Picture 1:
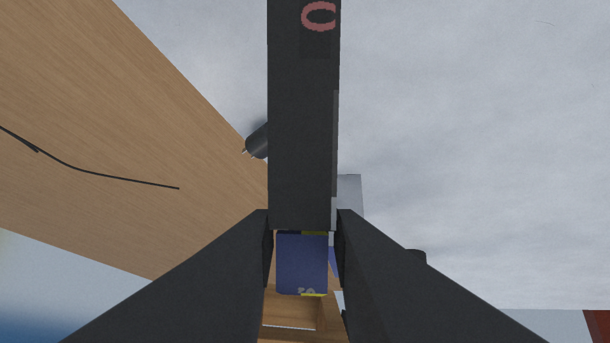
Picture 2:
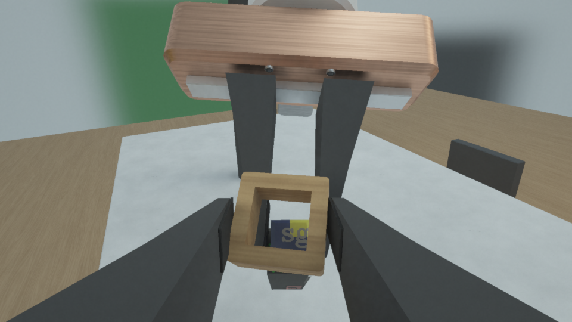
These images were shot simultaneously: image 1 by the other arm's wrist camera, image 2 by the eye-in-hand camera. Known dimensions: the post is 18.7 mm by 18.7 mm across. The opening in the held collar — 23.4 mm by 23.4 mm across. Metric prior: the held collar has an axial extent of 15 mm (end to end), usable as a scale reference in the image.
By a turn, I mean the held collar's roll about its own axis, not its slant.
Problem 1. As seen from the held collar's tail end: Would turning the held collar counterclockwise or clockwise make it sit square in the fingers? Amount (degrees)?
8 degrees counterclockwise
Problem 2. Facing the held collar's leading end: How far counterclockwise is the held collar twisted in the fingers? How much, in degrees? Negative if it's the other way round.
8
